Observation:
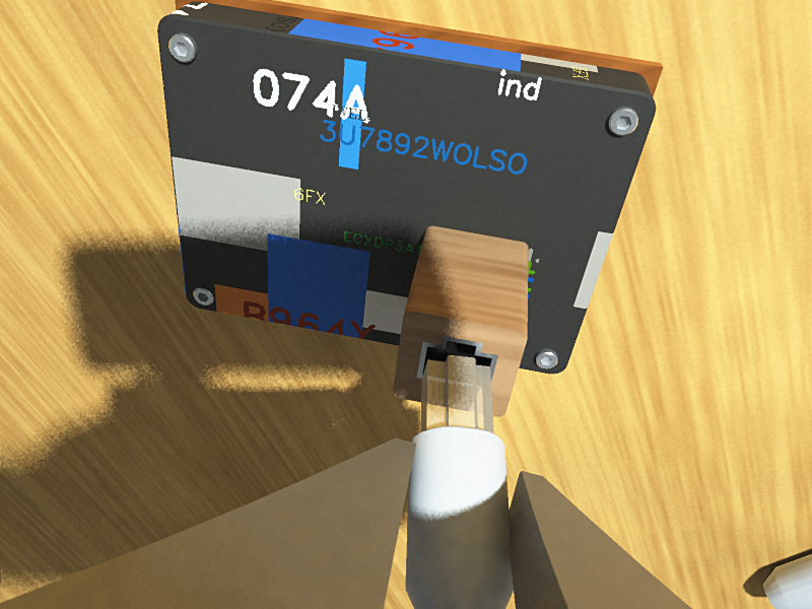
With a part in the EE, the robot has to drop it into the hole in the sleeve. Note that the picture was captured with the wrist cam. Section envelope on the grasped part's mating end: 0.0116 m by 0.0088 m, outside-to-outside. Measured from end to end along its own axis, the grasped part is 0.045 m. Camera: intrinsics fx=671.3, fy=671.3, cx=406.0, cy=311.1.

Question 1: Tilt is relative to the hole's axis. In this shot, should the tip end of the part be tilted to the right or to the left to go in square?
It should be tilted to the right.

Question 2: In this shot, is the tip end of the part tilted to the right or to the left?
It's tilted to the left.

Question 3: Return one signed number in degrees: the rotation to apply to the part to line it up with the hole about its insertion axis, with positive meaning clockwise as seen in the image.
-3

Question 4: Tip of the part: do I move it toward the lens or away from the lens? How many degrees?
Away from the lens, 14°

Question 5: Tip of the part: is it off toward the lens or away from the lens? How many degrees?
Toward the lens, 14°

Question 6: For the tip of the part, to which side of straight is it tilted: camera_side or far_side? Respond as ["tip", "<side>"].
["tip", "camera_side"]
